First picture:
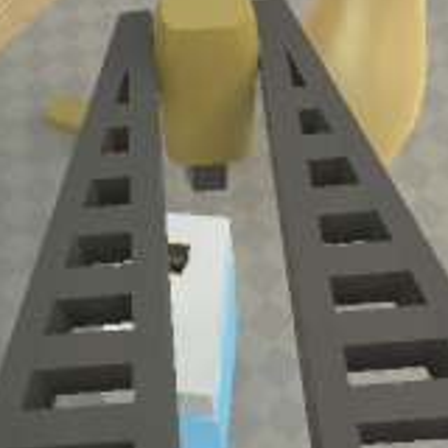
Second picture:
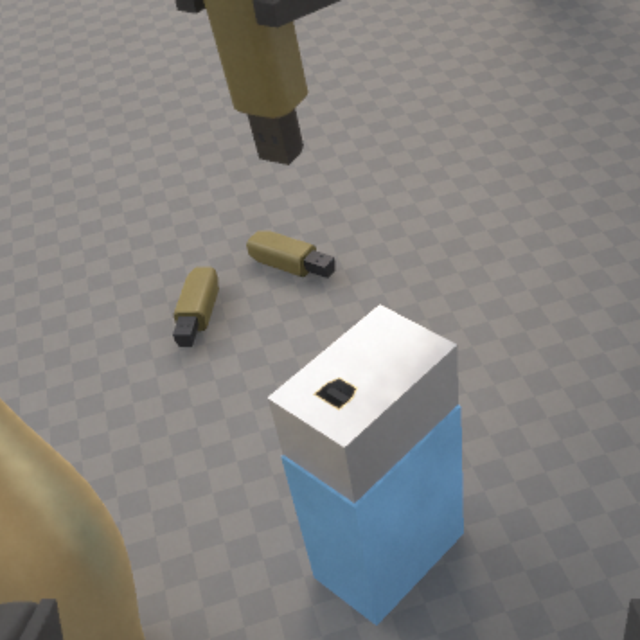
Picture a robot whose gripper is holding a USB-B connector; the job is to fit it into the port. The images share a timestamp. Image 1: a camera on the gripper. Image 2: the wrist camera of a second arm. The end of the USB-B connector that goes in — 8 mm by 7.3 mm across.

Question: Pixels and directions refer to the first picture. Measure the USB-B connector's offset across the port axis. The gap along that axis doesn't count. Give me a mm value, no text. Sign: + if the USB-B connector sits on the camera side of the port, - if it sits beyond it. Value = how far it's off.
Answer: 11.0
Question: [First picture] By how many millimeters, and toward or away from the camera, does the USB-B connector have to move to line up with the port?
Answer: 11.0 mm away from the camera.
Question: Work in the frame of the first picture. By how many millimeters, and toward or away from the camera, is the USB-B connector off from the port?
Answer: 11.0 mm toward the camera.
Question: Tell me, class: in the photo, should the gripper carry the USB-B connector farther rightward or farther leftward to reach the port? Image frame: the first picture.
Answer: It should carry it farther leftward.
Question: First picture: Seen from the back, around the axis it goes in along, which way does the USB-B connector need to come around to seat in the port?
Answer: Clockwise
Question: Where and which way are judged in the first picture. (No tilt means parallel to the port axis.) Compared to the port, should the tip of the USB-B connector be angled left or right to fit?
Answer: Right.
